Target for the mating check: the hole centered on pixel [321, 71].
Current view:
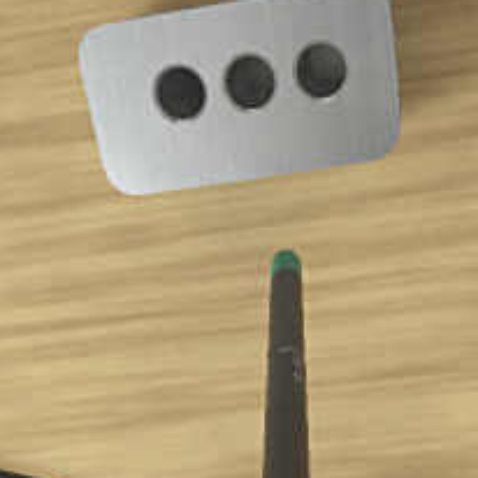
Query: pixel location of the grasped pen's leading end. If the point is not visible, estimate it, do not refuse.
(286, 263)
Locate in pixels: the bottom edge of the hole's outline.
(320, 98)
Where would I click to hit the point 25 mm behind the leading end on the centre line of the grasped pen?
(286, 302)
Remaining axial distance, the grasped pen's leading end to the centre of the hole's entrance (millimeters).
Can't tell exactly when looking along the axis: probably 0 to 11 mm. A look from the side would help.
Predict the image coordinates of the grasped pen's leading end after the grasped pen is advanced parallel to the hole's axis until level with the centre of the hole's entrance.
(288, 257)
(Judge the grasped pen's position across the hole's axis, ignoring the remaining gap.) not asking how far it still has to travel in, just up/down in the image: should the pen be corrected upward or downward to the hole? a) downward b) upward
b
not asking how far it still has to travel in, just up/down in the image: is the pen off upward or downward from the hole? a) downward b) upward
a
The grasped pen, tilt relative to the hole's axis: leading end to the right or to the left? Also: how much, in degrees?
Left, 6°
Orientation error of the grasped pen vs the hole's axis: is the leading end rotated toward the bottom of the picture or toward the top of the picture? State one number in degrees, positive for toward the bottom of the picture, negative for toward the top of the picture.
-2
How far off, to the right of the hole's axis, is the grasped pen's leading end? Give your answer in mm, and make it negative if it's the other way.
-7.0
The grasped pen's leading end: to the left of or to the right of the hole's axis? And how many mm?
Left, 7.0 mm
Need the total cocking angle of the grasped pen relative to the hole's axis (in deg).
6°
